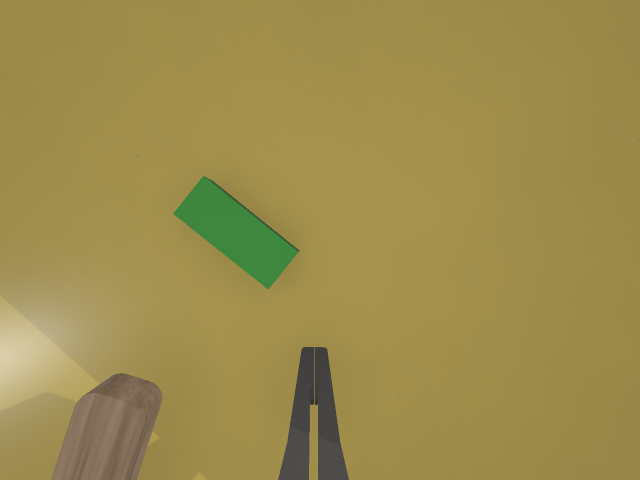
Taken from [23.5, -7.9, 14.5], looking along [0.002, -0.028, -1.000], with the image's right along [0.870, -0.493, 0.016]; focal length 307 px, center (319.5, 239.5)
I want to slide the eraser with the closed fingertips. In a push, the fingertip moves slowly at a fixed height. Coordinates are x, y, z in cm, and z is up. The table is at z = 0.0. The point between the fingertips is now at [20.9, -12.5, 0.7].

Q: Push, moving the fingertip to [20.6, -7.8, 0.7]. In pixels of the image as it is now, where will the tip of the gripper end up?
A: [259, 263]

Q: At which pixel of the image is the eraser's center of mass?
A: [239, 233]

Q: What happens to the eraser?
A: It slides along with almost no turn.

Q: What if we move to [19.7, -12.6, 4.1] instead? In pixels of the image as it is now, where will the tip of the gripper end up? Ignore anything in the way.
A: [286, 406]
